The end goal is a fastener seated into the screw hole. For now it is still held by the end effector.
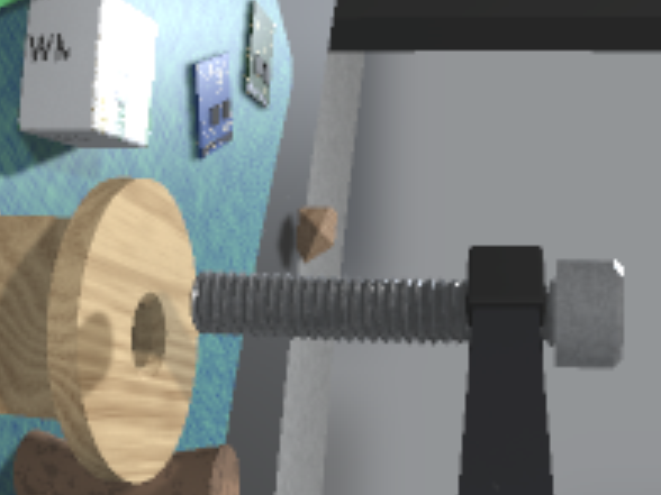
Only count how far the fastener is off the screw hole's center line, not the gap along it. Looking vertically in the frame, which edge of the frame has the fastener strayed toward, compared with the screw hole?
The top edge
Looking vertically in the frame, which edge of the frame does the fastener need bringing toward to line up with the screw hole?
The bottom edge
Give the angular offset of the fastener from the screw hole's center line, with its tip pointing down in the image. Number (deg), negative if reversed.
-0.7
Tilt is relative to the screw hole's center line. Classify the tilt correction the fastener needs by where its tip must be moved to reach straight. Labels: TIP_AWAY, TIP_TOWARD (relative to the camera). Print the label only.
TIP_TOWARD
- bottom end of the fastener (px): [201, 302]
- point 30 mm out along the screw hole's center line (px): [304, 343]
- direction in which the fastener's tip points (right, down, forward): [-1.00, -0.01, 0.06]
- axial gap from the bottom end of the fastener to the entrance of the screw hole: 10.5 mm
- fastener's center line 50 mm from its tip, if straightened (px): [475, 309]
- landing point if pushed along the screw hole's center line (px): [149, 299]
